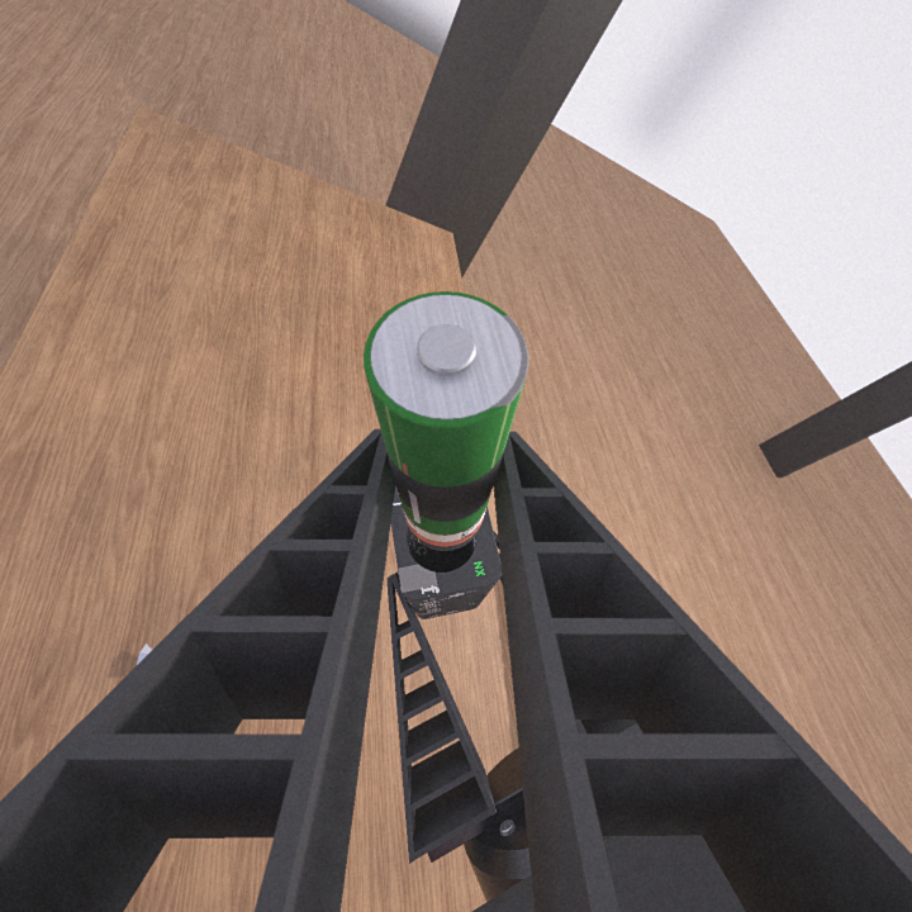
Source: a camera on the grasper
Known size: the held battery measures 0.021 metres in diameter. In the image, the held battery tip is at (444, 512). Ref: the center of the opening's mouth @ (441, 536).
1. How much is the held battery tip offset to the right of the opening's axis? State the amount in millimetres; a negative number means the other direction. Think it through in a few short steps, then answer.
Tip at (444, 512), opening at (441, 536)
Gap along the axis ≈ 27.6 mm
Pushed straight in, it lands at (443, 536)
Its miss has a component of 2.3 px to the right
Scale that way ≈ 3.07 px/mm
Offset = 2.3 / 3.07 = 0.7 mm
=> 0.7

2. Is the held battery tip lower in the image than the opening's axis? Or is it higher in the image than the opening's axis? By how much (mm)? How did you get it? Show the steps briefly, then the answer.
Tip at (444, 512), opening at (441, 536)
Gap along the axis ≈ 27.6 mm
Pushed straight in, it lands at (443, 536)
Its miss has a component of 0.1 px toward the top of the picture
Scale that way ≈ 3.03 px/mm
Offset = 0.1 / 3.03 = 0.0 mm
=> 0.0 mm

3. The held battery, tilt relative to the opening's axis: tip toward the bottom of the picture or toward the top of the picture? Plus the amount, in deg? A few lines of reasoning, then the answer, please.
Tip at (444, 512)
50 mm back along its center line: (445, 426)
If it were straight, that would be at (445, 426)
The difference has a component of 0.1 px toward the bottom of the picture
At about 5.31 px/mm, that's 0.1 / 5.31 = 0.0 mm
Its tail end leans asin(0.0 / 50) = 0° that way
=> 0°
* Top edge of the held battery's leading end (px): (444, 476)
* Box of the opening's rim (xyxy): [406, 503, 476, 572]
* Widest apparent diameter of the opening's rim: 70 px
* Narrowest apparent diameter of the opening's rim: 69 px
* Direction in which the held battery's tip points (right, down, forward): [-0.03, 0.40, 0.91]
